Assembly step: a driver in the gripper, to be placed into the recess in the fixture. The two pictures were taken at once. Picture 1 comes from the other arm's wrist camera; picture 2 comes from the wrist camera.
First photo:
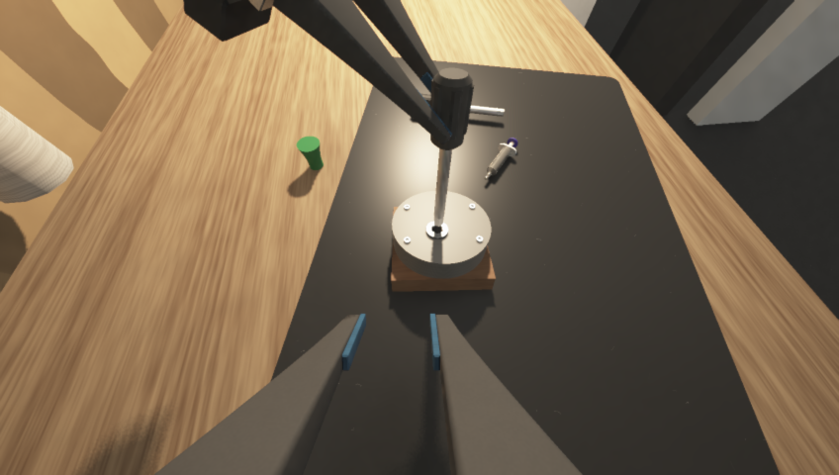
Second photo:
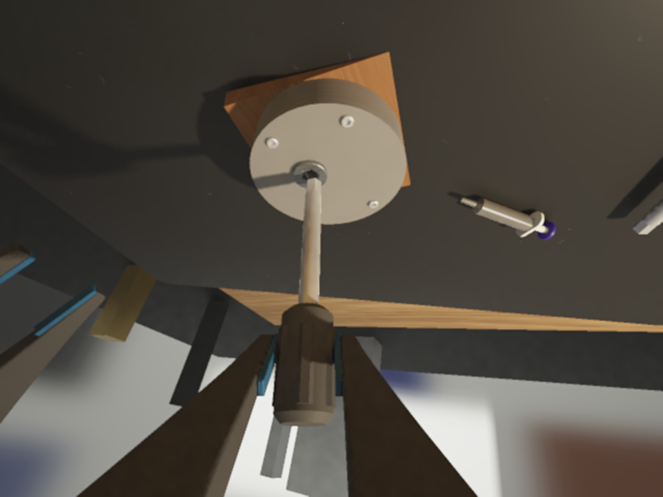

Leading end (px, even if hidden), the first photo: (438, 223)
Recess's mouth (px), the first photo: (437, 228)
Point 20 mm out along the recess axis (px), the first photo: (438, 212)
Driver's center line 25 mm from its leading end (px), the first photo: (440, 202)
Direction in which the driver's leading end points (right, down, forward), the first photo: [-0.02, 0.65, 0.76]
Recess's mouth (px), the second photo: (310, 176)
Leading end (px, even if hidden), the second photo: (313, 183)
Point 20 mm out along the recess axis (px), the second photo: (308, 202)
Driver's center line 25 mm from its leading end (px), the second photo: (312, 216)
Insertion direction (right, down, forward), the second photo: [0.00, -0.82, 0.57]
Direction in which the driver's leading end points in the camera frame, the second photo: [0.00, -0.82, 0.57]
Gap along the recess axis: 4.9 mm
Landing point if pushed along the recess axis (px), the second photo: (314, 177)
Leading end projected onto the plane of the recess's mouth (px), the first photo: (437, 227)

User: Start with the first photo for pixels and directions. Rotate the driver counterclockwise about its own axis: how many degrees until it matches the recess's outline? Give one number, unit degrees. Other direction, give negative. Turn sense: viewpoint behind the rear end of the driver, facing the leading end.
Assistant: 0

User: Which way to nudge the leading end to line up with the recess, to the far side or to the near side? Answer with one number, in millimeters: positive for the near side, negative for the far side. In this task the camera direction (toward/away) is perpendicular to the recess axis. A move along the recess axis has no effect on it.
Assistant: 2.3

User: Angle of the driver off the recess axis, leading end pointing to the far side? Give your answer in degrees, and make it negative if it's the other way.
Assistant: 0
